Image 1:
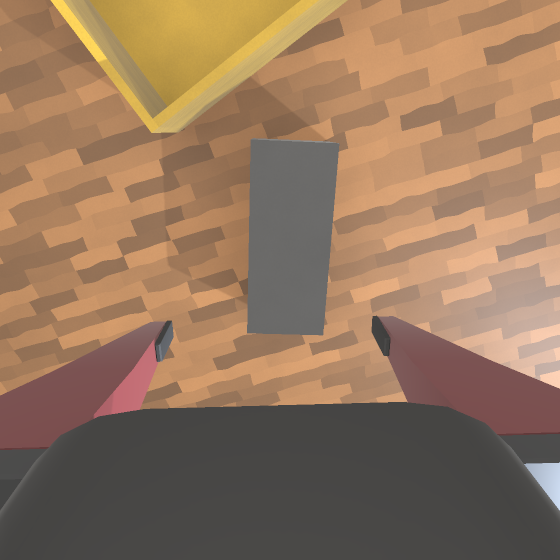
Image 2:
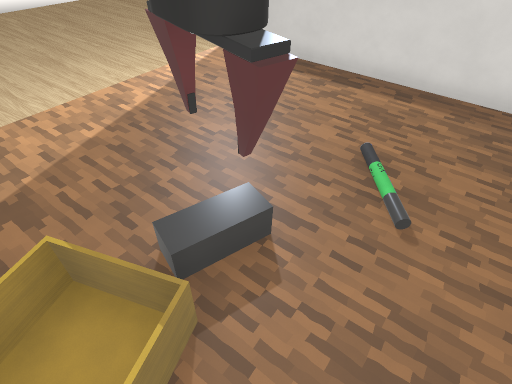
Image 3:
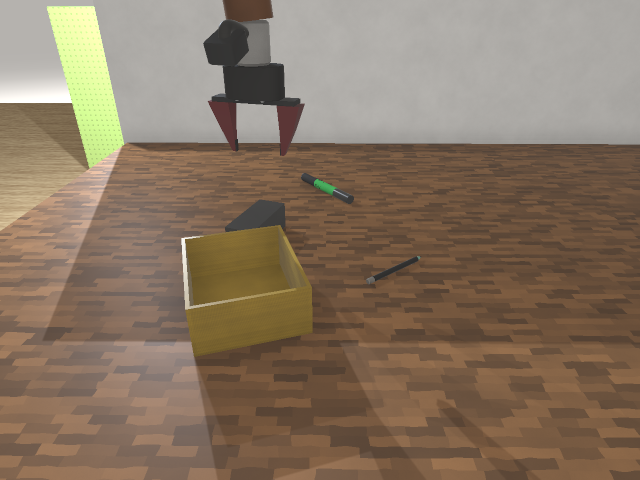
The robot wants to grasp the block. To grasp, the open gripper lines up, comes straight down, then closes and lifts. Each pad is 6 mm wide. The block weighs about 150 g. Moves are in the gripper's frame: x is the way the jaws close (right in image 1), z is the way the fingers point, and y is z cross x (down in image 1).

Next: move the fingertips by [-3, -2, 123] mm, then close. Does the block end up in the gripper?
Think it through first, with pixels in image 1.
Open fingertips: [211, 233] and [317, 231]
Their height above the table: 7 mm
Way in: a finger hits the block at [324, 250].
Answer: No.
